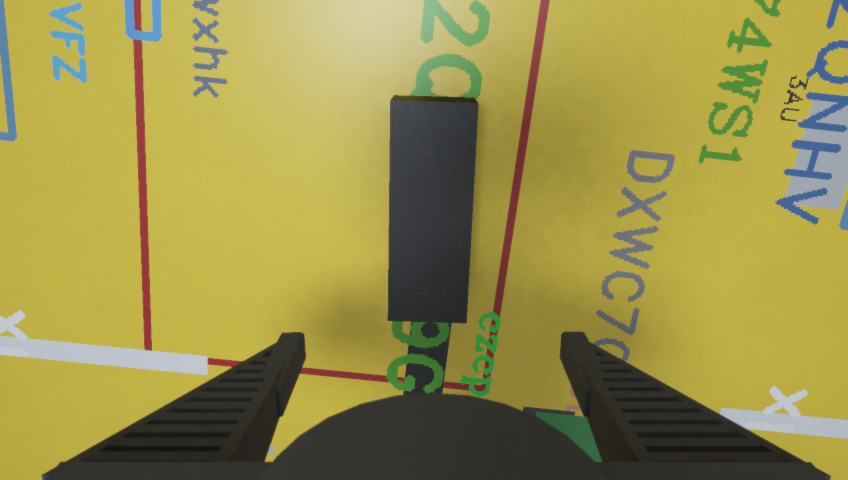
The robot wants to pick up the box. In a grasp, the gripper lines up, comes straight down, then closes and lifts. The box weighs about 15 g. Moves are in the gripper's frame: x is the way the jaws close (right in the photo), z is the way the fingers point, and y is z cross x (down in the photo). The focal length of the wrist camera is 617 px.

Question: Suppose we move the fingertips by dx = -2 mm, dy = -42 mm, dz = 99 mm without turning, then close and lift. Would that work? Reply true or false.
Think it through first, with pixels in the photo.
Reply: Open fingertips: [342, 129] and [510, 128]
Their height above the table: 5 mm
Way in: clear.
The fingers overlap it by 18 mm from their tips.
Width at the pads: 30 mm
Once gripped, the pads press on it head-on.
Weight: about 15 g
Center of mass: [430, 210], 31 mm horizontally from the middle of where it's gripped
The pads can hold that.
Answer: true
